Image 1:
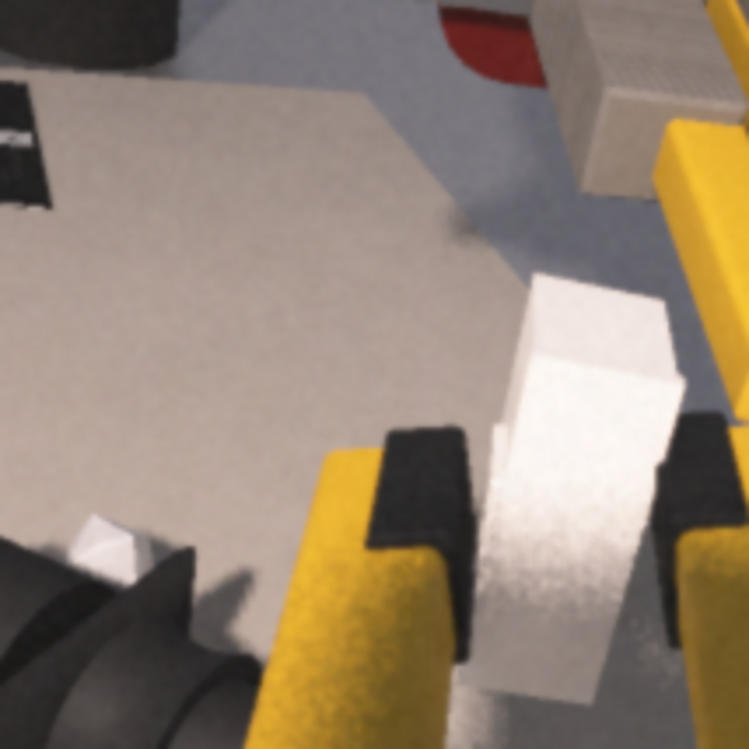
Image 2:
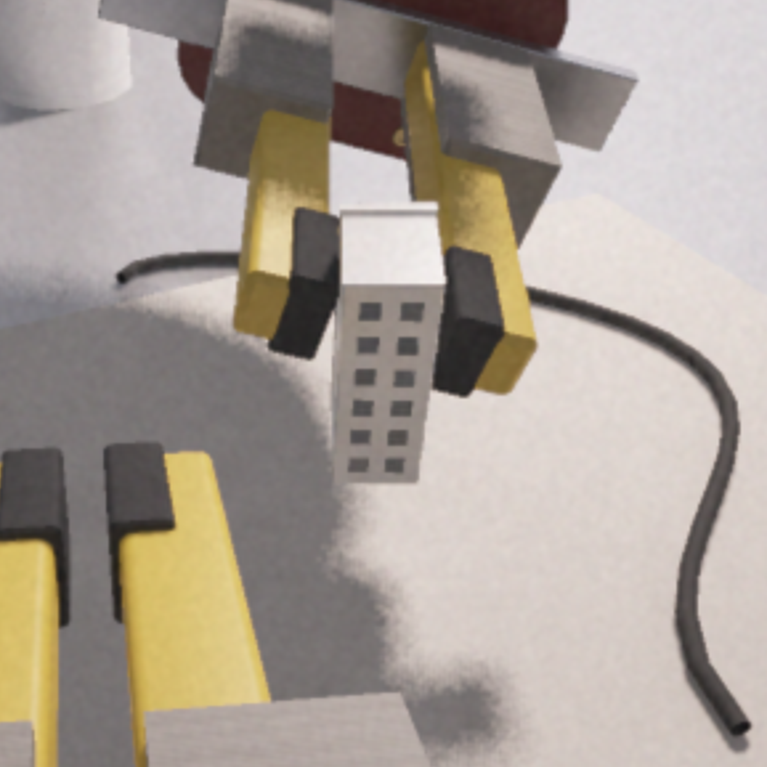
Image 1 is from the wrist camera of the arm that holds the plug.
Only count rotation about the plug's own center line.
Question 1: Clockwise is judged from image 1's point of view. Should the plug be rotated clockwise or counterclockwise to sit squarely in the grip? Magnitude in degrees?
16 deg counterclockwise

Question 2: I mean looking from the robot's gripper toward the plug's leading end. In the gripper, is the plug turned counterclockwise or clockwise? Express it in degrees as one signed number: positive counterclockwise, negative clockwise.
-16
